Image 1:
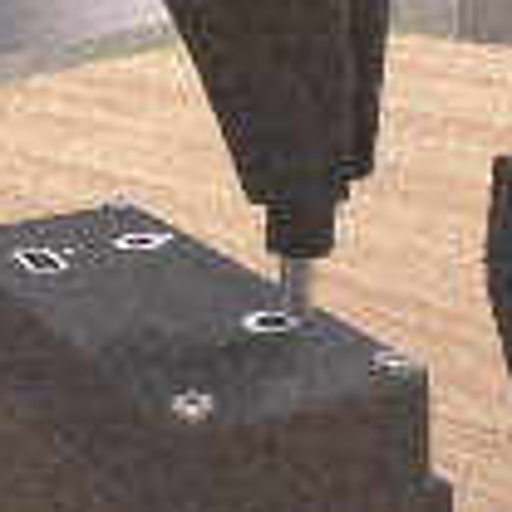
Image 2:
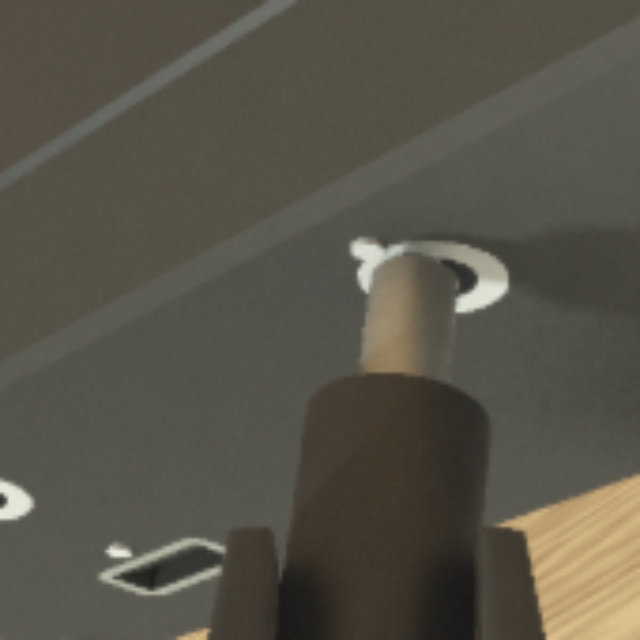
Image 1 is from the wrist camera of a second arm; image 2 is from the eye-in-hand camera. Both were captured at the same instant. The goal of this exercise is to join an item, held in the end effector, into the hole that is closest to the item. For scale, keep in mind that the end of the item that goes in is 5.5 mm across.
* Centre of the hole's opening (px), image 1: (272, 321)
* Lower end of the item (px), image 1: (294, 313)
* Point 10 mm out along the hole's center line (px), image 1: (269, 264)
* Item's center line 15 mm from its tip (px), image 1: (300, 226)
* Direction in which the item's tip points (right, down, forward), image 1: [-0.03, 0.97, 0.25]
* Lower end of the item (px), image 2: (415, 269)
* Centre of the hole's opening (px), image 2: (433, 278)
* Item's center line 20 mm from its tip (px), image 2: (383, 558)
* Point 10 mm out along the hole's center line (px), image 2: (428, 420)
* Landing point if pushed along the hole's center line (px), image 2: (416, 251)
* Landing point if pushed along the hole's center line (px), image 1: (294, 320)

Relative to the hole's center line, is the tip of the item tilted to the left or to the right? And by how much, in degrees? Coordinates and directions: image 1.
Left, 6°

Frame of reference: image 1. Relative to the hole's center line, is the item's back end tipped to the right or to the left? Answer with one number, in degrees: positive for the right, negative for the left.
6

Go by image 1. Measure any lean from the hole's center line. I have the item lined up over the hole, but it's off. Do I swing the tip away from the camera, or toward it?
Away from the camera.

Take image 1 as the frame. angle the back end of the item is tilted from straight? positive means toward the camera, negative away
-2°

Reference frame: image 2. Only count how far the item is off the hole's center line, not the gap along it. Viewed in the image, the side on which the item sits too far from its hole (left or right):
Left

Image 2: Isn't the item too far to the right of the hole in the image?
No

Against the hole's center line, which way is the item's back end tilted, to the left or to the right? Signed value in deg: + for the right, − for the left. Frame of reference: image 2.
-3

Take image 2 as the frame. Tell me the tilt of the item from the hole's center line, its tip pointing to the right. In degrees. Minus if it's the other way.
3
